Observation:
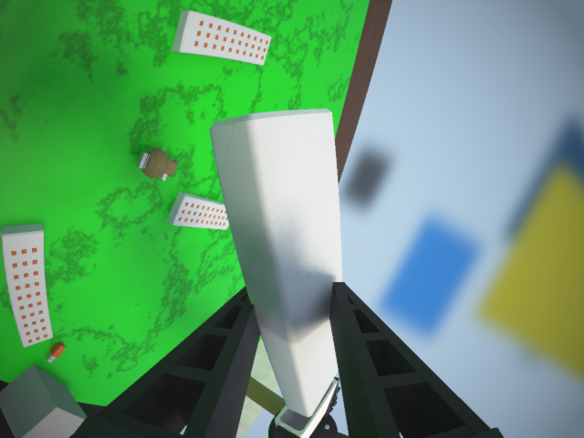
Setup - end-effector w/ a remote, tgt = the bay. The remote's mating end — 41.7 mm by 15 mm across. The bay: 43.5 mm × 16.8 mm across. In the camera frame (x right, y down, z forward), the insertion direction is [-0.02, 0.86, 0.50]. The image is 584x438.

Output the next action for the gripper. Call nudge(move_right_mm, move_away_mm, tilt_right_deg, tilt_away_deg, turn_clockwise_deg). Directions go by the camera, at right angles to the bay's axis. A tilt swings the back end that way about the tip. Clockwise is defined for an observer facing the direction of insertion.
nudge(-3.2, -0.8, 9, -4, 2)
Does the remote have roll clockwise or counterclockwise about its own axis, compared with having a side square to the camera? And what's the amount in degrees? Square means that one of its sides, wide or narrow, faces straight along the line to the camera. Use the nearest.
34 degrees clockwise
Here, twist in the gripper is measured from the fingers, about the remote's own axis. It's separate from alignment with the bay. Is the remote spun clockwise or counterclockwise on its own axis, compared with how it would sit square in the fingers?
Clockwise
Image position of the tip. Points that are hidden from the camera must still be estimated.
[316, 384]
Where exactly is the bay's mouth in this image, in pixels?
[307, 400]
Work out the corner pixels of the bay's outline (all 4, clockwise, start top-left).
[313, 371], [334, 381], [300, 432], [277, 419]
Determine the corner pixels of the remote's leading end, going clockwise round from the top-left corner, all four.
[322, 356], [340, 362], [309, 416], [288, 407]
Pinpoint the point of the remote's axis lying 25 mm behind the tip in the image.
[313, 361]
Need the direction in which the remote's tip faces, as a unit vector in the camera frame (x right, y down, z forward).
[0.12, 0.90, 0.42]
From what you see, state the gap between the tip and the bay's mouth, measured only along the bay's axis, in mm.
27
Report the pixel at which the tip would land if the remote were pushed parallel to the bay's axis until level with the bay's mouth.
[312, 400]
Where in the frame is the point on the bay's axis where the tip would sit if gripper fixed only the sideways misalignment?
[310, 384]
